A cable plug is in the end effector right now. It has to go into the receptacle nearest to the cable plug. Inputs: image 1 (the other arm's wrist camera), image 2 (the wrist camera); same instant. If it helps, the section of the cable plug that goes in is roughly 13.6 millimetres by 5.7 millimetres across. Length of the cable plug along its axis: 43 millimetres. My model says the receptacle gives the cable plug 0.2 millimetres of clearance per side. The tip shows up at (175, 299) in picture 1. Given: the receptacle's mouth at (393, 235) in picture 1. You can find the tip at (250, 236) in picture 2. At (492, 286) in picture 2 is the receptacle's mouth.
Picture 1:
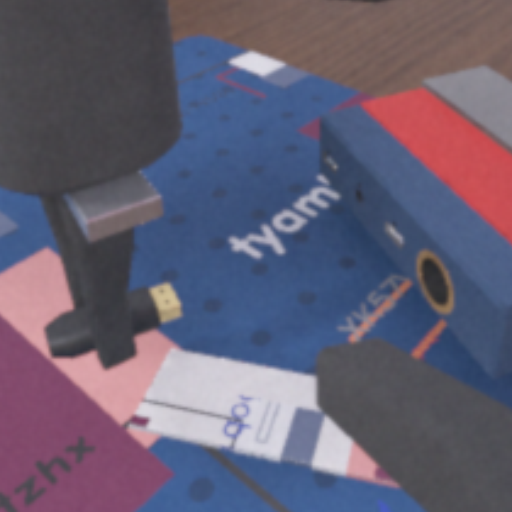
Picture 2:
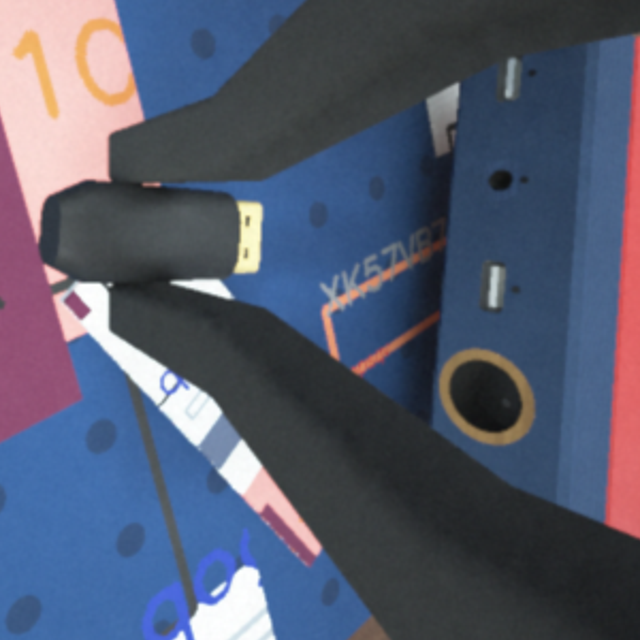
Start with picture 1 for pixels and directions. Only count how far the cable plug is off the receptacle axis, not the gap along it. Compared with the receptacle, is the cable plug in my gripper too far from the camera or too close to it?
It's too far from the camera.
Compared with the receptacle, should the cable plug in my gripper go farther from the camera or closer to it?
It should go closer to the camera.
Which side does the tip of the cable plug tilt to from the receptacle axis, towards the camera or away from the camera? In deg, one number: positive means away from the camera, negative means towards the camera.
6
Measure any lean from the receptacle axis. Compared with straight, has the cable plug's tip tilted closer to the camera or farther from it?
Farther from the camera.
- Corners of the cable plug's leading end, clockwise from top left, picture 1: (168, 281), (181, 305), (182, 317), (169, 293)
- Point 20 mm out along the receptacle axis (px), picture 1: (349, 250)
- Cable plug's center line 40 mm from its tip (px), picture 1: (55, 339)
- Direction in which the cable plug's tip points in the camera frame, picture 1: [0.85, -0.20, 0.49]
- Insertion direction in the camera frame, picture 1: [0.89, -0.22, 0.40]
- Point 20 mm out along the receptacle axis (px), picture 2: (449, 281)
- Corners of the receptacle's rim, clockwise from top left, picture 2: (482, 259), (506, 262), (502, 314), (478, 309)
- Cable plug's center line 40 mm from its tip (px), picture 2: (64, 230)
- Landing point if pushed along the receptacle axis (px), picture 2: (493, 270)
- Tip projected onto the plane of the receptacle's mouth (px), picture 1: (388, 228)
